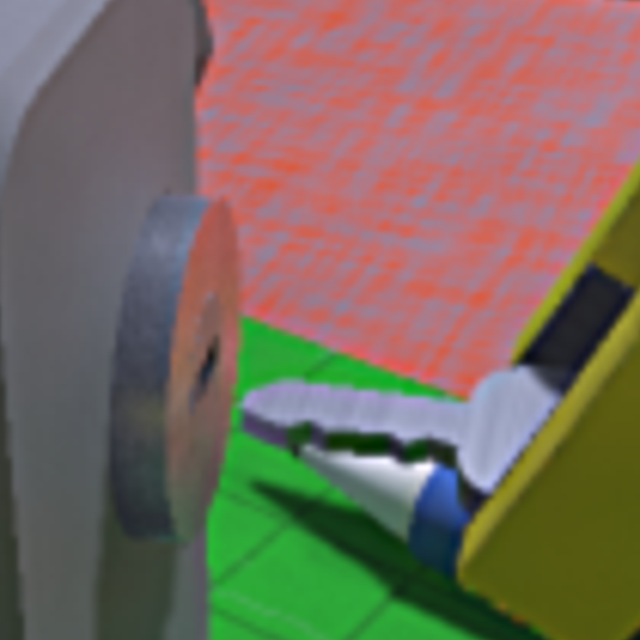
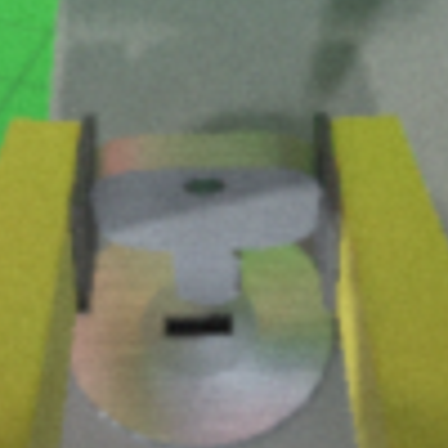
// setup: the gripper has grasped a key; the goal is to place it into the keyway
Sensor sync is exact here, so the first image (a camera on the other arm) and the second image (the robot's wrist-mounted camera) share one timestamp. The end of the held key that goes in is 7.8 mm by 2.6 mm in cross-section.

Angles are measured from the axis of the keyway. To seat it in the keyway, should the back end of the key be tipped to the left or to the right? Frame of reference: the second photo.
left
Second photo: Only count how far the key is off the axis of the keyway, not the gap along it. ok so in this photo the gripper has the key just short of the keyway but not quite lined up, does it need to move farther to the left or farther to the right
farther to the left
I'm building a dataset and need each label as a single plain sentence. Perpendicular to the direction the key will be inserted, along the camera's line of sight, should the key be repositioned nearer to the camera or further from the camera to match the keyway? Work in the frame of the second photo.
It should be repositioned nearer to the camera.
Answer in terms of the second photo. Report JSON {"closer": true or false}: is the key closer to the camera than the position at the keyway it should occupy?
{"closer": false}
